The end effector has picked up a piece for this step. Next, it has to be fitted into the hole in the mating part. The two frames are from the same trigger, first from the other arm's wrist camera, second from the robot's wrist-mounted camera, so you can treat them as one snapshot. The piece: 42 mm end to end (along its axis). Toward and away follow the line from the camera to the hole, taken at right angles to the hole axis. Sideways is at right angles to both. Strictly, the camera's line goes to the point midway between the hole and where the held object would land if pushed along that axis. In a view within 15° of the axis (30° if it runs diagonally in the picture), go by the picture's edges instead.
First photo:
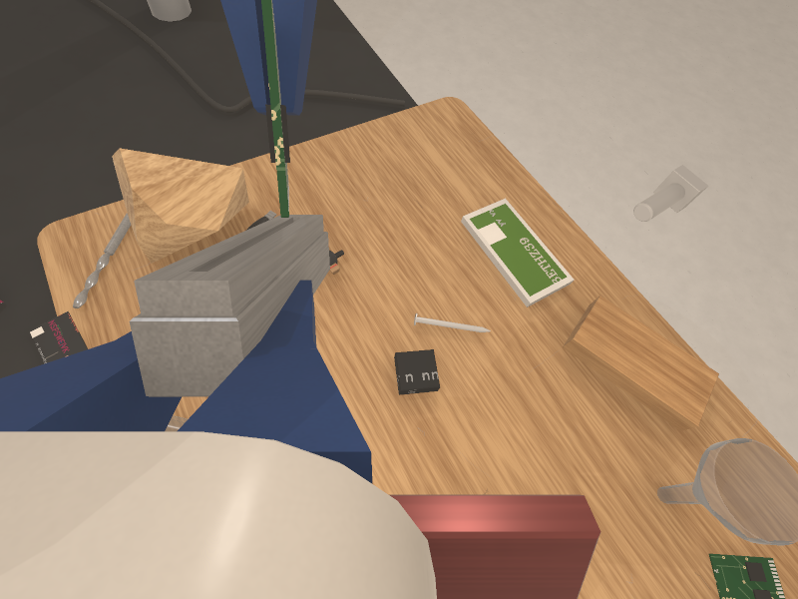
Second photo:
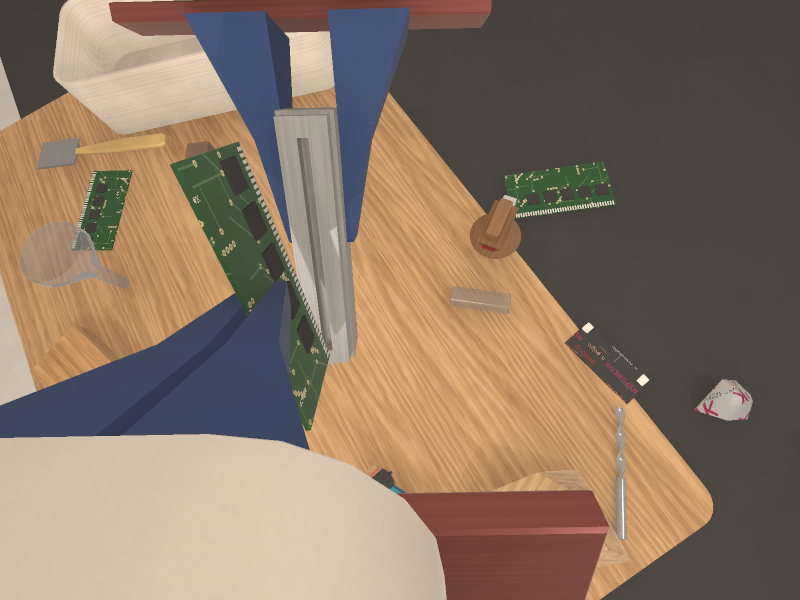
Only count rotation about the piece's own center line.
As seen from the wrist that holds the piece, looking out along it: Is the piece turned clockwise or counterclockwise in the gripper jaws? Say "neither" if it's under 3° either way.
Counterclockwise

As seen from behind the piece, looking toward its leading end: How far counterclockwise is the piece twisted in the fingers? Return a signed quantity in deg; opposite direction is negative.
14.2

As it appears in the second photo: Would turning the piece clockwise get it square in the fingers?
Yes
